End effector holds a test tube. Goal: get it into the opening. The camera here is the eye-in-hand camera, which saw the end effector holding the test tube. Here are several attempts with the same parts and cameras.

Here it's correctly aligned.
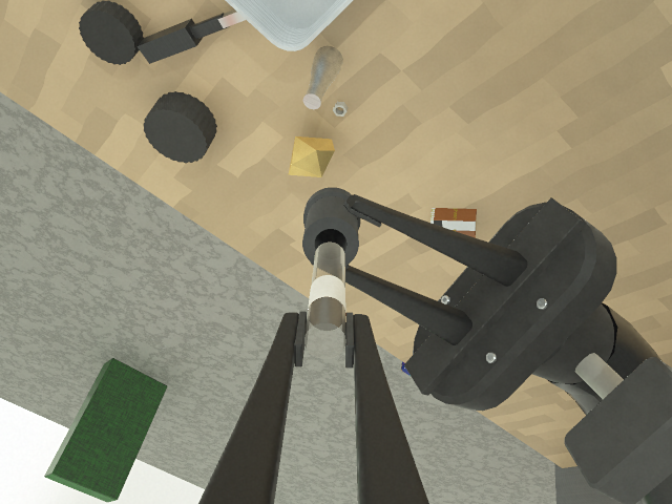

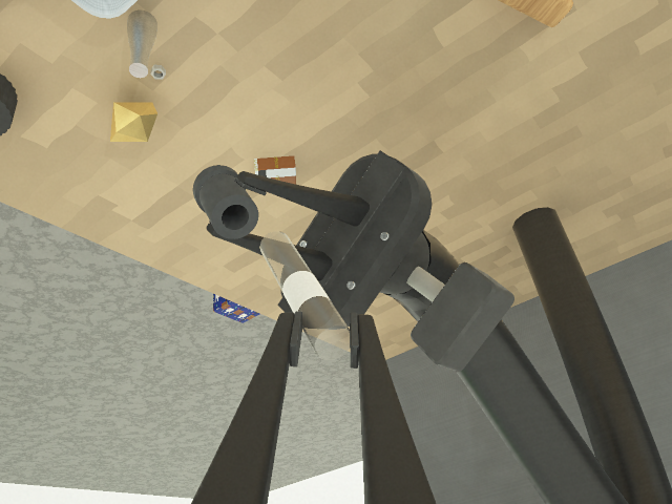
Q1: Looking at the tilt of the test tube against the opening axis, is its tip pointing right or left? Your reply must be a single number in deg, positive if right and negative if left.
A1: 2
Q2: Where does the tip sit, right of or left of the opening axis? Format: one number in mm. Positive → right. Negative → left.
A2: 1
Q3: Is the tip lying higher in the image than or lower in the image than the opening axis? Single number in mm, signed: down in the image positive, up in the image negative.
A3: -13
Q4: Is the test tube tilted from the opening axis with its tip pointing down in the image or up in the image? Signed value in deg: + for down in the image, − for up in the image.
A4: 0

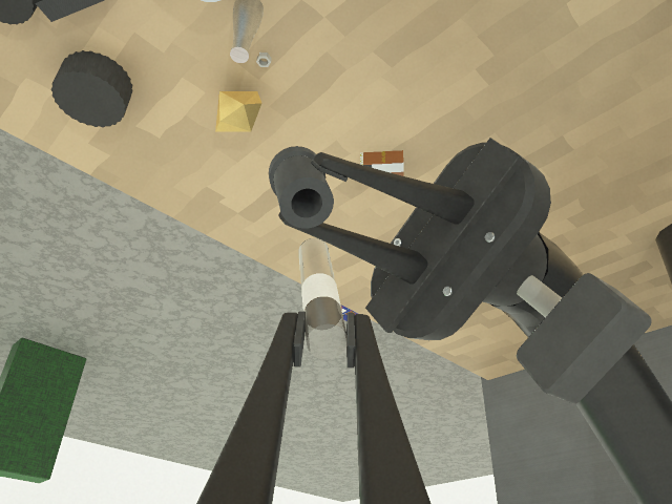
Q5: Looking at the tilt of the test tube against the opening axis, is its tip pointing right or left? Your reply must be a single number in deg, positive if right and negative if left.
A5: 4
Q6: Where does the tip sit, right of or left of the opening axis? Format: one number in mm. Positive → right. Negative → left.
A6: -3
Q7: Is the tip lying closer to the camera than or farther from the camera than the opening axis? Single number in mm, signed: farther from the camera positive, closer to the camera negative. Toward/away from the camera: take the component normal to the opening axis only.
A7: 7
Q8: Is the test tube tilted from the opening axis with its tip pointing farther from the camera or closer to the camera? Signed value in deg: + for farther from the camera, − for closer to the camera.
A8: 5

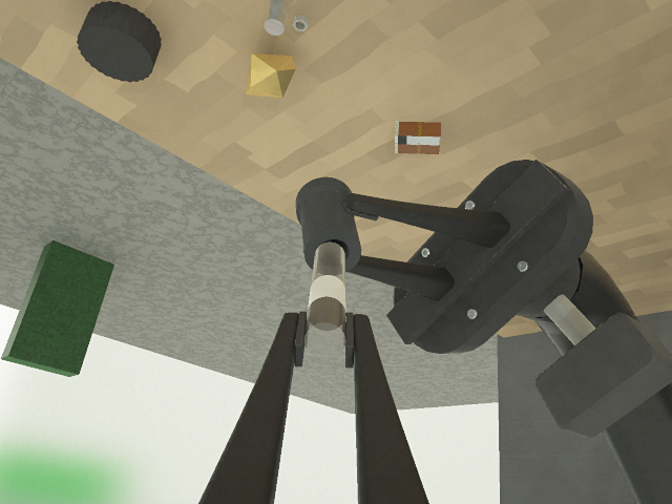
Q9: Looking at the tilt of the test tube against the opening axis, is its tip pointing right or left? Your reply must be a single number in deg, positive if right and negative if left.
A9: 4
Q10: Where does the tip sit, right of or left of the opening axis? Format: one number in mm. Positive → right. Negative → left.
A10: -1
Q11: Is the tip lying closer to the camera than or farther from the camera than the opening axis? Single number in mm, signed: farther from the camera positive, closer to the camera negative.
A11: -3
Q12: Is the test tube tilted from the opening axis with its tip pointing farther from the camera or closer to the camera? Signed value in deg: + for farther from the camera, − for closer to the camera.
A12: 15

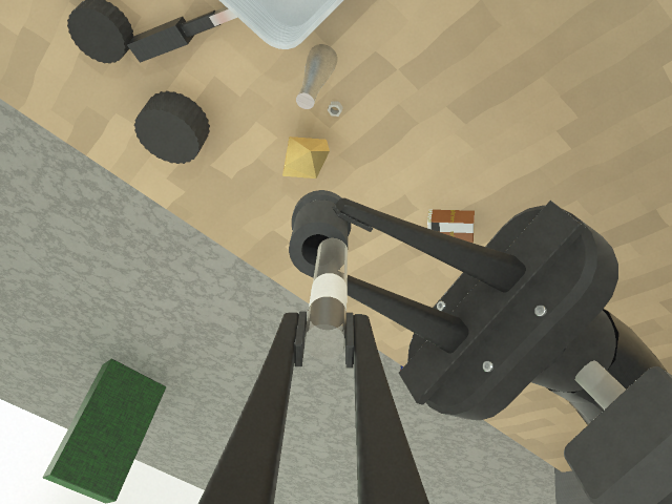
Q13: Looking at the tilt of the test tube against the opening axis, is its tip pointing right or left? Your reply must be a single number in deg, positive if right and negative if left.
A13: 1
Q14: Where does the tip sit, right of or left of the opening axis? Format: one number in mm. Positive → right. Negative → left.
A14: 5
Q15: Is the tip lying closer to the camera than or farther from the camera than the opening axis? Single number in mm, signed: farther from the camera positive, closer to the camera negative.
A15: -1
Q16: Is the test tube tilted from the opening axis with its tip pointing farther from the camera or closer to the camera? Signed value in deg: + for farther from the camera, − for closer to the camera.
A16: -2
